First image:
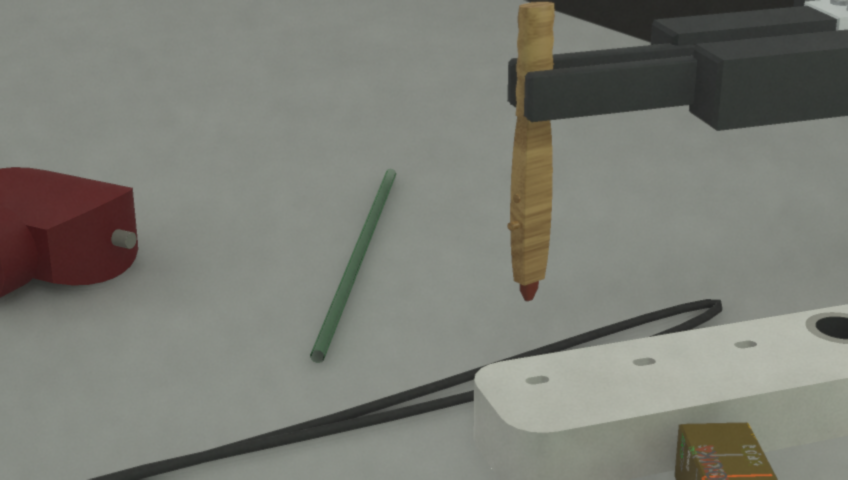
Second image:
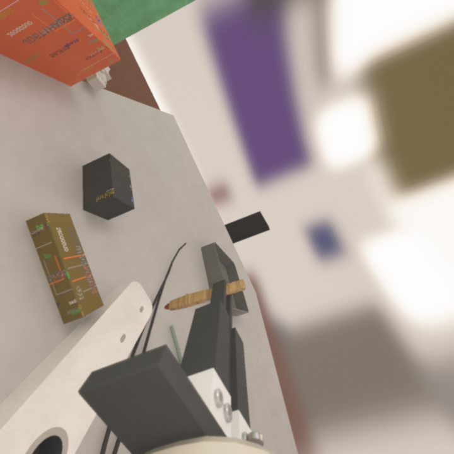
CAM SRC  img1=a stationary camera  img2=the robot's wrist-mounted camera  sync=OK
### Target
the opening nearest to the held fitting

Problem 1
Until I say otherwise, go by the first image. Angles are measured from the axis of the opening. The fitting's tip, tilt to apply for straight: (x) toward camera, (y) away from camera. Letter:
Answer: y
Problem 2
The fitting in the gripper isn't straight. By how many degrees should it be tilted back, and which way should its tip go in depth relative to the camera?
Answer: 3°, tip away from the camera
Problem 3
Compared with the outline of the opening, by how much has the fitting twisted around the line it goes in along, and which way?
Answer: Anticlockwise, 20°.
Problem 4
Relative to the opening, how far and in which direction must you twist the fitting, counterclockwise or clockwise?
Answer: Twist it 20° clockwise.
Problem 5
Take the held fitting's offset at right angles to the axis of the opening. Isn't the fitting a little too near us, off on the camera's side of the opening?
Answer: No
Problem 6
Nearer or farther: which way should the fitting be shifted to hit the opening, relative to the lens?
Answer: Nearer
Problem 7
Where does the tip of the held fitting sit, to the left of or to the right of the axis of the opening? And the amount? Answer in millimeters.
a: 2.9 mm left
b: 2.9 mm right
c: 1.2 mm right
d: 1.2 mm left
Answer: a
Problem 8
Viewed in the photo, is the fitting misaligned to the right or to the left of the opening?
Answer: Left
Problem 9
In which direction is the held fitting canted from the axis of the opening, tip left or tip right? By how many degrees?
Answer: 0°
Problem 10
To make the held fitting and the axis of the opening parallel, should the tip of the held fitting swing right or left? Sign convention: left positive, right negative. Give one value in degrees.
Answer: 0
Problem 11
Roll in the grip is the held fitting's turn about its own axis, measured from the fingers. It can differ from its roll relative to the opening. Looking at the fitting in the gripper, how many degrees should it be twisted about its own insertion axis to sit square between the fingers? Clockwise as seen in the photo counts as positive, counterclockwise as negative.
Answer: 22°
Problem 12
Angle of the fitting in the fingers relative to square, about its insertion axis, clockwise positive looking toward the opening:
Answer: -22°
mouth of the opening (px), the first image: (537, 380)
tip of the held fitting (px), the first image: (528, 299)
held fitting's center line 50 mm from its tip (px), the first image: (533, 113)
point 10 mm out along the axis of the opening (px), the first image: (538, 346)
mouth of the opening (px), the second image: (141, 309)
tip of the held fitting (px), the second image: (164, 307)
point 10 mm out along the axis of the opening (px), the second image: (151, 305)
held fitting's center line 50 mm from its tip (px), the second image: (215, 292)
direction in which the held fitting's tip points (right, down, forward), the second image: [-0.94, 0.31, 0.12]
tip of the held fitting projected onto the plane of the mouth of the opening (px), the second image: (145, 314)
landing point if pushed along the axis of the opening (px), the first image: (526, 369)
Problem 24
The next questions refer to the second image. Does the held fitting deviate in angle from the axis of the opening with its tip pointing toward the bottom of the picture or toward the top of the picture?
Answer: up
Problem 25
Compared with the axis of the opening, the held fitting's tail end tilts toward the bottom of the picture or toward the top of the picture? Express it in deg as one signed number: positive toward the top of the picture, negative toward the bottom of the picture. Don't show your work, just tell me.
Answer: -3
